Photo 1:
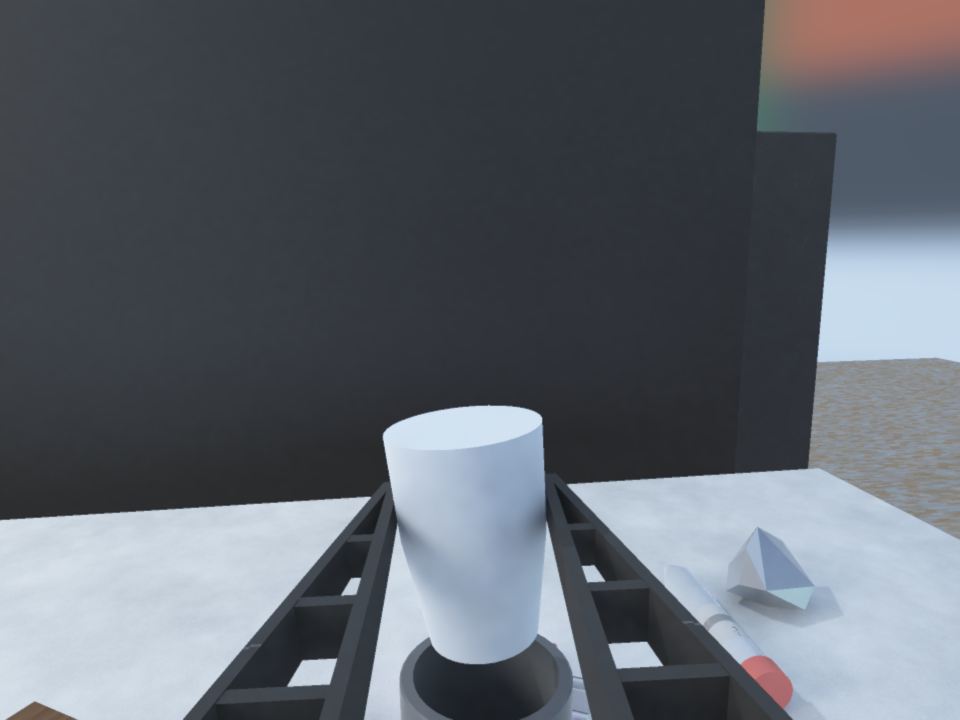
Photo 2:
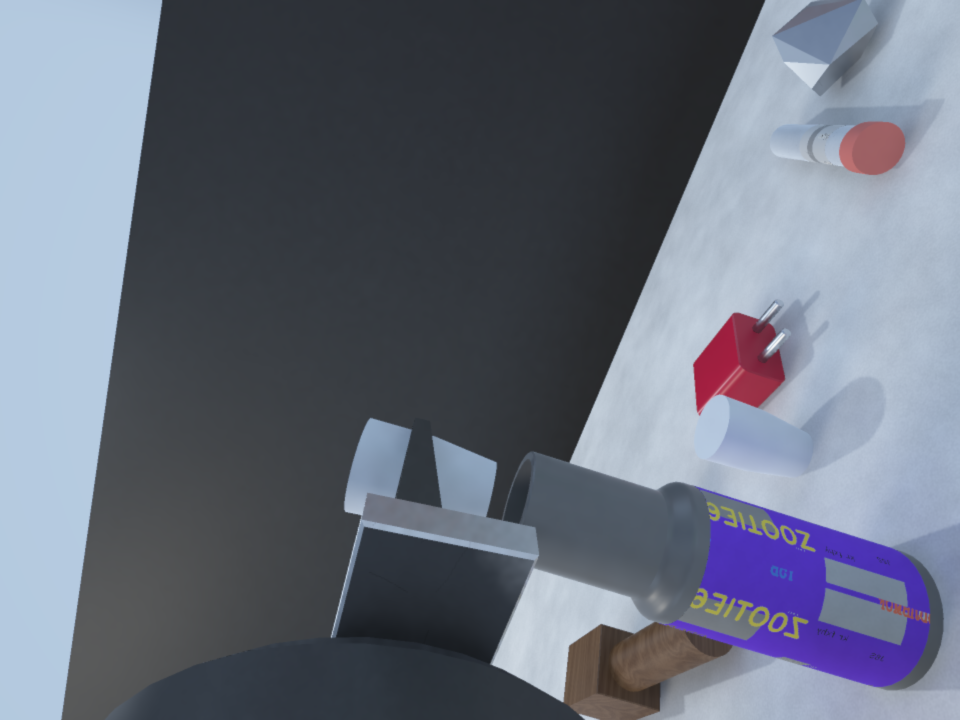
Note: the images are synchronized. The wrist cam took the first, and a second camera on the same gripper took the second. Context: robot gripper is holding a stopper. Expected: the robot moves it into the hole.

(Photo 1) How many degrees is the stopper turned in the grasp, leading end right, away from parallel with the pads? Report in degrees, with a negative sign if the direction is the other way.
3

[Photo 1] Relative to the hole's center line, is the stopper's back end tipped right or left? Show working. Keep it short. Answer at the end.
Leading end at [484, 629]
30 mm back along its center line: [466, 463]
If it were straight, that would be at [482, 463]
The difference has a component of 16.2 px left
At about 6.07 px/mm, that's 16.2 / 6.07 = 2.7 mm
Its back end leans asin(2.7 / 30) = 5° that way, so its leading end points right
=> left

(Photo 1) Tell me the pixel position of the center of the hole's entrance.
[486, 670]

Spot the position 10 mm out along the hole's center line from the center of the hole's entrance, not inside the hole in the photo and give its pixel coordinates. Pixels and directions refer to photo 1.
[485, 618]

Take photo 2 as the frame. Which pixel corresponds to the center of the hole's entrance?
[515, 503]

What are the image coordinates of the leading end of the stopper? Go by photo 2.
[488, 495]

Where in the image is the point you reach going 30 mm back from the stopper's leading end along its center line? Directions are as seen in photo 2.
[382, 469]

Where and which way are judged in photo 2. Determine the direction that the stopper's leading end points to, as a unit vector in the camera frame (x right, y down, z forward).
[0.97, 0.24, 0.01]

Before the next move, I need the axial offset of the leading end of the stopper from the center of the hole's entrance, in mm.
7.8 mm

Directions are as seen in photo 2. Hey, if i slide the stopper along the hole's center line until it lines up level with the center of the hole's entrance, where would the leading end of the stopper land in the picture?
[515, 503]

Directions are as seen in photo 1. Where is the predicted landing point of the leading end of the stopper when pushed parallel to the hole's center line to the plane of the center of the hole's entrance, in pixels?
[484, 670]
